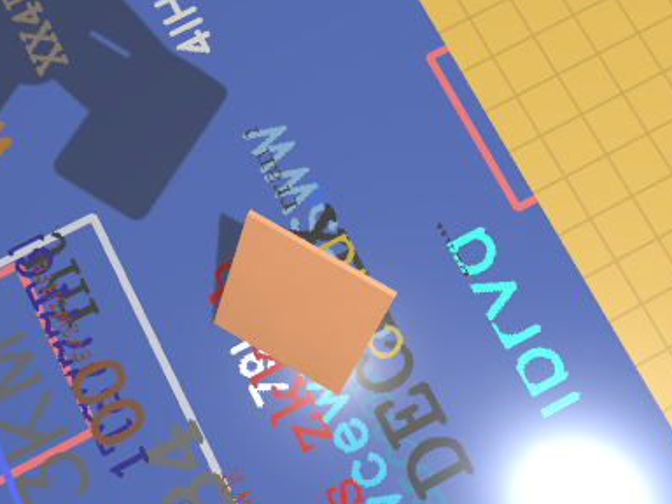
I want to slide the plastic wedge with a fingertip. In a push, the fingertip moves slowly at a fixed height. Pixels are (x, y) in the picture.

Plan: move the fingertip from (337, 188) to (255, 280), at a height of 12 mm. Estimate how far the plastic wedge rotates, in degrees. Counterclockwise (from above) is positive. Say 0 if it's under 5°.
40
